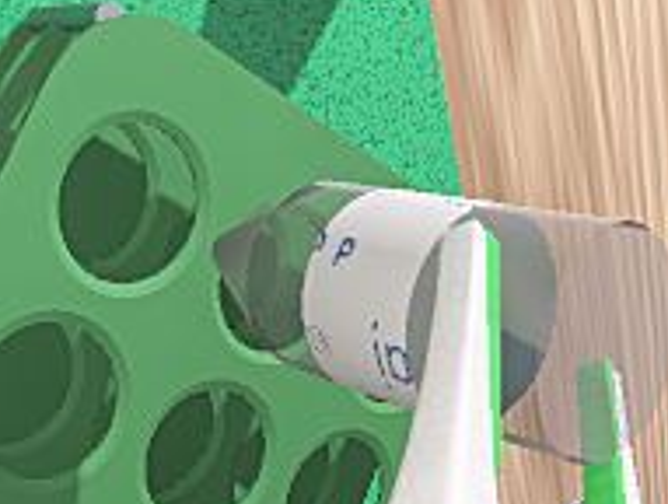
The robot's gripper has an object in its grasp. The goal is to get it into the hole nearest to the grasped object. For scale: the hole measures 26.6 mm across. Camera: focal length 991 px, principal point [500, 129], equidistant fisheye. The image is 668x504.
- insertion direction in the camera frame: [-0.76, -0.07, 0.64]
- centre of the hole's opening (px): [133, 204]
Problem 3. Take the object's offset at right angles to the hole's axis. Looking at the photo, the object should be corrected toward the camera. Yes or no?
Yes
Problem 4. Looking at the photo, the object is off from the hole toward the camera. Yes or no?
No
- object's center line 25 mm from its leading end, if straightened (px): [334, 282]
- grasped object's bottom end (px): [229, 251]
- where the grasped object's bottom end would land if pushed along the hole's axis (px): [171, 234]
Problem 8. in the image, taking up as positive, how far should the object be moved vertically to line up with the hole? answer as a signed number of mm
+2.8 mm
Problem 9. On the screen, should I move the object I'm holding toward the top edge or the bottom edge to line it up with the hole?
top
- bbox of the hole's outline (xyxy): [60, 122, 200, 285]
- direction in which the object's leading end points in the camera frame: [-0.75, -0.05, 0.65]
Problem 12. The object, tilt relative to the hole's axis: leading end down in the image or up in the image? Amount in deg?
1 deg down
